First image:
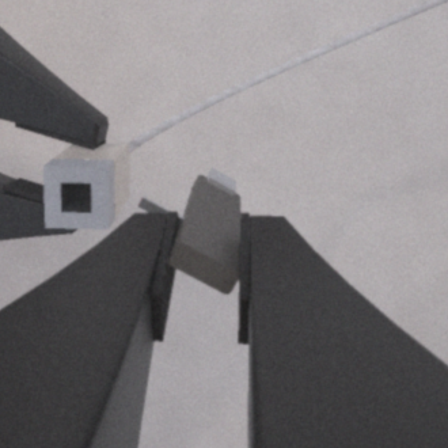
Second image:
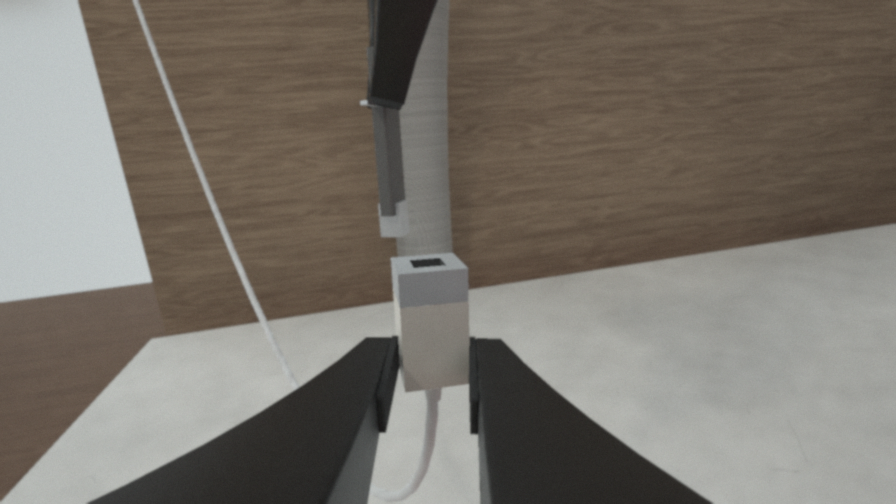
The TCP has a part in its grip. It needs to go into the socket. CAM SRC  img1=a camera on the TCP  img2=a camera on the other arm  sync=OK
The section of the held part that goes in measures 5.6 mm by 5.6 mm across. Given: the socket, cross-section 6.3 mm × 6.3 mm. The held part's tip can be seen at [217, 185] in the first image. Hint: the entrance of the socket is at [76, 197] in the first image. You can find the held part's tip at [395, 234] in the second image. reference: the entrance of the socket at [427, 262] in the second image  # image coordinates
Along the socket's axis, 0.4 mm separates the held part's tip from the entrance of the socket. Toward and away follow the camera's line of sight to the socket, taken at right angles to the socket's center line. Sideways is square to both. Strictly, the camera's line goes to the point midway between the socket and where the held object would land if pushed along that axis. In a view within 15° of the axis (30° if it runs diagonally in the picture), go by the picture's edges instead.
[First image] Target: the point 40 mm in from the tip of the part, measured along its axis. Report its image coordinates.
[205, 258]
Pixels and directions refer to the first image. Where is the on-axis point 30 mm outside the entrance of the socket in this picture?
[25, 252]
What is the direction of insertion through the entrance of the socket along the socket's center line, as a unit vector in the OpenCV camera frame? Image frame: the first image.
[0.04, -0.17, 0.98]
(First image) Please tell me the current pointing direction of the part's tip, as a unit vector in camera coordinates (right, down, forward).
[0.04, -0.15, 0.99]
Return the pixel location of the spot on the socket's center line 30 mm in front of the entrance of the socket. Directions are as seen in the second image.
[420, 103]
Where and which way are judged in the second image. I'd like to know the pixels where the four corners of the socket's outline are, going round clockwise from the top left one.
[409, 260], [440, 257], [446, 265], [413, 268]
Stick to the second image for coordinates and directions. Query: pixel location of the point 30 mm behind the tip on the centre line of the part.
[386, 111]
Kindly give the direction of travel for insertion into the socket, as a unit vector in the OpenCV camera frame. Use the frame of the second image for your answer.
[0.04, 0.97, 0.25]
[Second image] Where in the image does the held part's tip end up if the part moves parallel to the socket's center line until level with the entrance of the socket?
[395, 236]
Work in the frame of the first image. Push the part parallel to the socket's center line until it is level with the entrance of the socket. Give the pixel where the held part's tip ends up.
[217, 185]
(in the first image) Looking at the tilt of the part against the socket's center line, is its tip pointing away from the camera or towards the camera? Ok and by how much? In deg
Away, 0.9 degrees
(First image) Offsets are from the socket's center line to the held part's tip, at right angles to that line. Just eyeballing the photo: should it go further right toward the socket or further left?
It should go further left.
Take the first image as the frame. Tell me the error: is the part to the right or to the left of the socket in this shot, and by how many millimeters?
To the right, 23.6 millimeters
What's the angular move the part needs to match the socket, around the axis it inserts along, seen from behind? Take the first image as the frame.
27.8 degrees counterclockwise
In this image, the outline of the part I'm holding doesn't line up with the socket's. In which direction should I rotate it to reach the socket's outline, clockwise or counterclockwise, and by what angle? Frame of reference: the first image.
Counterclockwise, 27.8°.
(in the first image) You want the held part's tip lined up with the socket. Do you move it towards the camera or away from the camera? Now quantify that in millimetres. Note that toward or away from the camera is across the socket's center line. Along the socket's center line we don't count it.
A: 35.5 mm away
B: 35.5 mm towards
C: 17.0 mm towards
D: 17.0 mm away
D
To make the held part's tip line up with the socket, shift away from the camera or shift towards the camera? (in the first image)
Away
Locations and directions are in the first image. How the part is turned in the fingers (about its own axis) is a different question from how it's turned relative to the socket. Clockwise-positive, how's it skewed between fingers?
+27.8°
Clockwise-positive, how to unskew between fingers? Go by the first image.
-27.8°
